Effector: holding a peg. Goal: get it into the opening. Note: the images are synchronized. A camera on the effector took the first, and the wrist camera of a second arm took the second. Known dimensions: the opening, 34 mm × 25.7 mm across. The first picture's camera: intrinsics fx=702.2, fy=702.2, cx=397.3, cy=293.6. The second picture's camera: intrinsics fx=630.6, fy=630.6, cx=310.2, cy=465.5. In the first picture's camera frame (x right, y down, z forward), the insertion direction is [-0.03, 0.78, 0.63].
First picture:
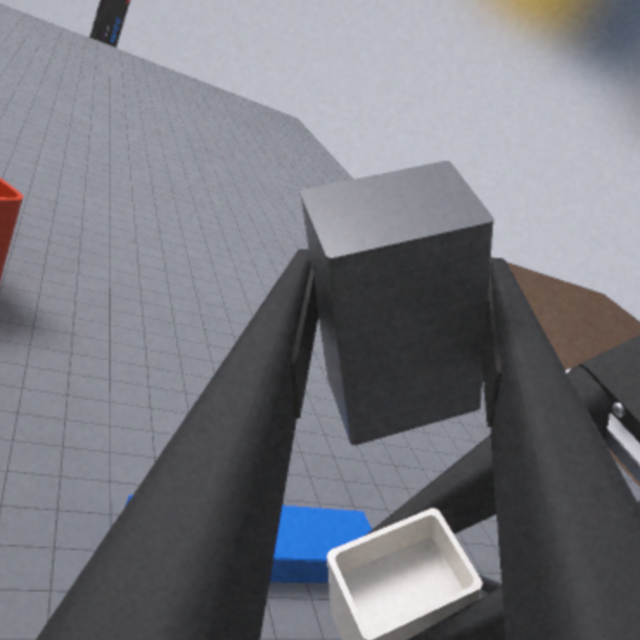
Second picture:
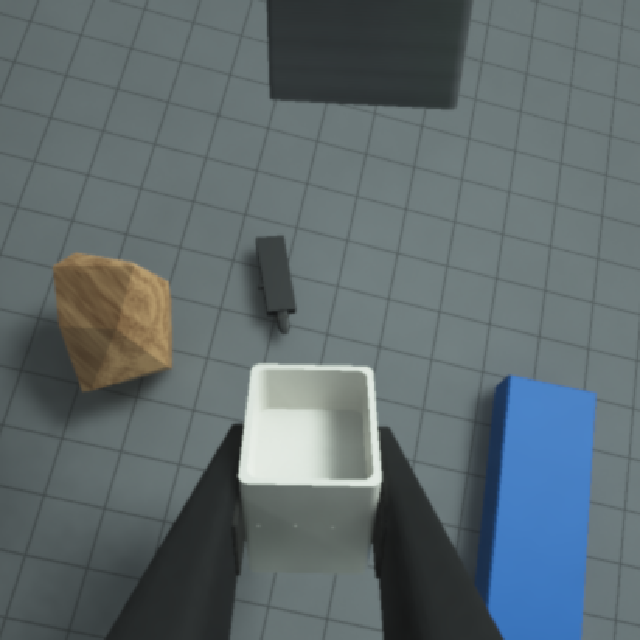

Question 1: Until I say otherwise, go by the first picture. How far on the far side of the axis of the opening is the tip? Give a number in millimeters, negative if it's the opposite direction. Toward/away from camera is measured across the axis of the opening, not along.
6.5
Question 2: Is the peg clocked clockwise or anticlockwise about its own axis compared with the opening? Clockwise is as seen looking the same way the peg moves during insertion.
clockwise
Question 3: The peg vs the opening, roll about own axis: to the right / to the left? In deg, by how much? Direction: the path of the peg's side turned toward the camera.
left, 8°
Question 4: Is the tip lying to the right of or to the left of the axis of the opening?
left
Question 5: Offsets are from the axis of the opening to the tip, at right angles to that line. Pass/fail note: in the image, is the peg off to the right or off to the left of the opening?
Off to the left
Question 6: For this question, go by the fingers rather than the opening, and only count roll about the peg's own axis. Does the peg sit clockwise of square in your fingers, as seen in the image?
No
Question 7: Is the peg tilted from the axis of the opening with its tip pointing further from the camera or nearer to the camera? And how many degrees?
further, 2°
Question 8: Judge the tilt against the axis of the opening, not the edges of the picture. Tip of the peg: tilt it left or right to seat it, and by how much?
Left by 4°
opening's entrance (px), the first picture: [403, 569]
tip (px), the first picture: [401, 391]
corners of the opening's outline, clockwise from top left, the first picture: [332, 555], [434, 512], [477, 583], [368, 634]
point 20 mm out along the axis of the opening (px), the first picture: [406, 529]
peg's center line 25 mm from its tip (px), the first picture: [398, 313]
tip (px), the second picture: [371, 73]
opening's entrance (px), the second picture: [311, 419]
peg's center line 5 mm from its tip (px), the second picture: [374, 30]
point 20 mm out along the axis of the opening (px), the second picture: [312, 345]
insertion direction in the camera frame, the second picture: [-0.01, 0.66, 0.75]
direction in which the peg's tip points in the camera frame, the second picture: [-0.01, 0.72, 0.69]
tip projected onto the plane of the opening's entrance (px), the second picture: [344, 421]
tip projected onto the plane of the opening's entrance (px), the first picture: [393, 547]
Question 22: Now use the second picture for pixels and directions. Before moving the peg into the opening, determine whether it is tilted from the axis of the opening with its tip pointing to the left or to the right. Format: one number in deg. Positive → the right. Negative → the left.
1
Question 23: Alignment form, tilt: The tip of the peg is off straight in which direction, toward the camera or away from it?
The tip is off straight by 4° toward the camera.
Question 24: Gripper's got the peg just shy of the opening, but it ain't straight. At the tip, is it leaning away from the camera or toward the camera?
Toward
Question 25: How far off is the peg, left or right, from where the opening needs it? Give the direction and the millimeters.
7.3 mm right
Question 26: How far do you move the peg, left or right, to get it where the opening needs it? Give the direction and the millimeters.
7.3 mm left
